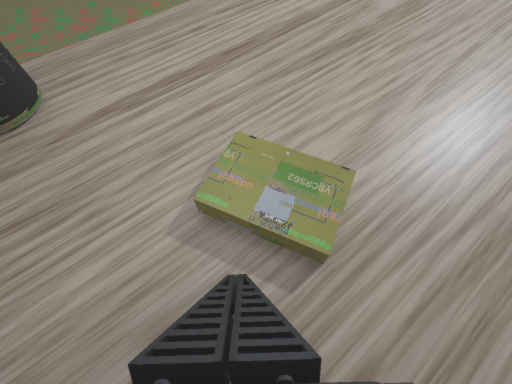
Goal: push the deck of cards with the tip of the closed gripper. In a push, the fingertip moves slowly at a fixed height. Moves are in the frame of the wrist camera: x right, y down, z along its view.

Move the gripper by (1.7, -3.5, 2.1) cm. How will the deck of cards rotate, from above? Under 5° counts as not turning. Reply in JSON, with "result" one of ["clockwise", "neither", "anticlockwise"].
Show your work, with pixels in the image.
The push goes from (237, 279) to (268, 208).
In the image, it goes mostly up.
The center of mass is at (276, 191).
The push's line passes through the center of mass.
Pushing up, through the center of mass, slides it with almost no turn.
Answer: {"result": "neither"}
